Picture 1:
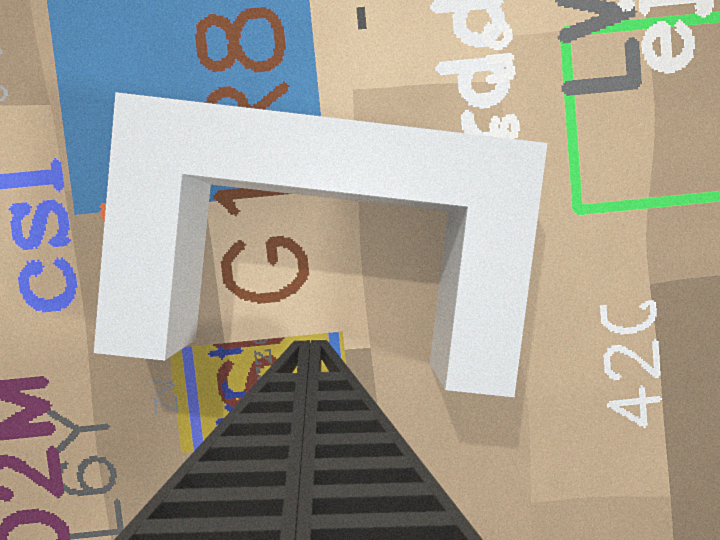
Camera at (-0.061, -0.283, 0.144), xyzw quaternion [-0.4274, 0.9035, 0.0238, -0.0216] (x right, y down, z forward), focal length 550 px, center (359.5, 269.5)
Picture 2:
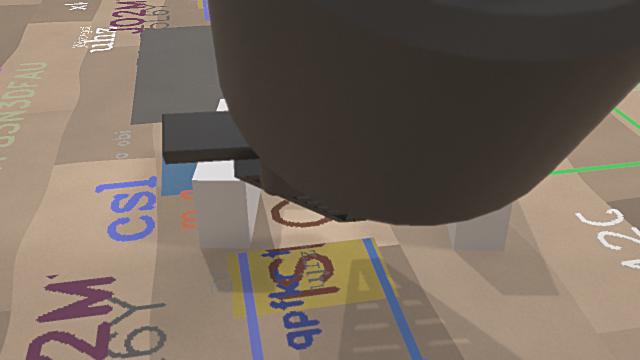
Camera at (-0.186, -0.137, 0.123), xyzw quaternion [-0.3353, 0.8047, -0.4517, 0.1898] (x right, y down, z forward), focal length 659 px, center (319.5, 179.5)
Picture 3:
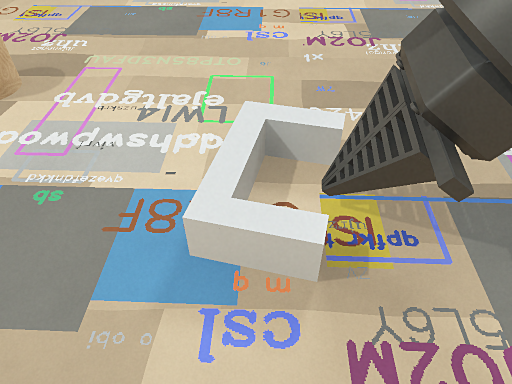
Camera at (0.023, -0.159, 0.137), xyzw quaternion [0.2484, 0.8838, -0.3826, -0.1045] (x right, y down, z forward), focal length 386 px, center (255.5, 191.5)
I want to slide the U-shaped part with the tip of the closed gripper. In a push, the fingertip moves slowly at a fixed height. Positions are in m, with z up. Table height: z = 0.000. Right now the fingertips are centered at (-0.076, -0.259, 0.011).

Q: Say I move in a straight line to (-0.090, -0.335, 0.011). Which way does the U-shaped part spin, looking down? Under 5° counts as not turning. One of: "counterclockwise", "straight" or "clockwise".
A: counterclockwise

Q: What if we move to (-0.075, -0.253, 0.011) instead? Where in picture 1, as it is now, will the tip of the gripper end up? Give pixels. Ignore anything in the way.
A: (292, 361)

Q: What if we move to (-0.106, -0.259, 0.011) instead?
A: (389, 440)
